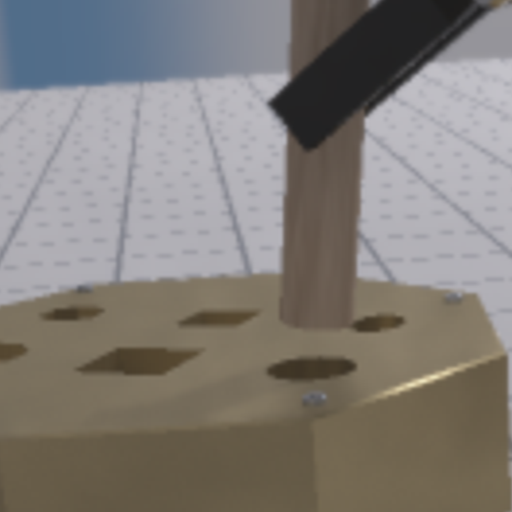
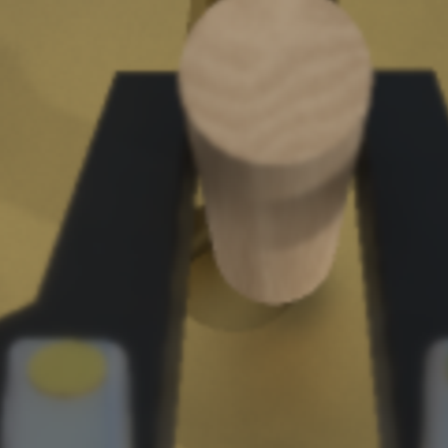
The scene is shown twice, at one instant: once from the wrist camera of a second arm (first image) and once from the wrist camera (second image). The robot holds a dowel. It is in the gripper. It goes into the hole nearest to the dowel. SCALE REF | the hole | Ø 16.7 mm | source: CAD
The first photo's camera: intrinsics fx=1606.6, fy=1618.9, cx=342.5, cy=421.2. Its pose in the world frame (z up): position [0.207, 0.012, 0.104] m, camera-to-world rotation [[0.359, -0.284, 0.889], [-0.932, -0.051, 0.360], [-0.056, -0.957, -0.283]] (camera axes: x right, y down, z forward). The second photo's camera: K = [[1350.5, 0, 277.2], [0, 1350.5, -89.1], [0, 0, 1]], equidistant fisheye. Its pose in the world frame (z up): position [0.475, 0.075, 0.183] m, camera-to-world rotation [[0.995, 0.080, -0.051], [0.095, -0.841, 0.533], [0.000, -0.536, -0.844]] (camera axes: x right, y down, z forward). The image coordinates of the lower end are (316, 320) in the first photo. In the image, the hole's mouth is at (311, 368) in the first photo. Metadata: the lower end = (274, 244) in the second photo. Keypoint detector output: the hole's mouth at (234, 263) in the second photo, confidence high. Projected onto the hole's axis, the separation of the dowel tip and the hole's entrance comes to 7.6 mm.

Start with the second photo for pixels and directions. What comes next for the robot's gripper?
Swing the dowel's back end 6° farther from the camera, pivoting on its lower end. Move the dowel 4.7 mm left. Then slide it straight in.

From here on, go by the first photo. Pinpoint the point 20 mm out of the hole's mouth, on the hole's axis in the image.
(304, 258)

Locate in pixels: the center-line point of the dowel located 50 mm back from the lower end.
(329, 36)

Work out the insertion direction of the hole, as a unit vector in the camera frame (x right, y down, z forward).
[0.06, 0.96, 0.28]

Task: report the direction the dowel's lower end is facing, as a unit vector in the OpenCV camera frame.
[-0.05, 0.95, 0.31]

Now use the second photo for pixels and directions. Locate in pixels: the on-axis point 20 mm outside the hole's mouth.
(228, 205)

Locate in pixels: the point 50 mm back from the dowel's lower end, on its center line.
(275, 108)

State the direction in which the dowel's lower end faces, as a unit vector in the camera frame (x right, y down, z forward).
[0.00, 0.44, 0.90]

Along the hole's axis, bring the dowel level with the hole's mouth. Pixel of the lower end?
(274, 264)

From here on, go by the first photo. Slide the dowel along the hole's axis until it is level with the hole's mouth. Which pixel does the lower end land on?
(319, 361)

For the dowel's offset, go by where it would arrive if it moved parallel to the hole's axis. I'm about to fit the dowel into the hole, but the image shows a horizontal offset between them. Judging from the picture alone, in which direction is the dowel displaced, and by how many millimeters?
Right, 1.5 mm.
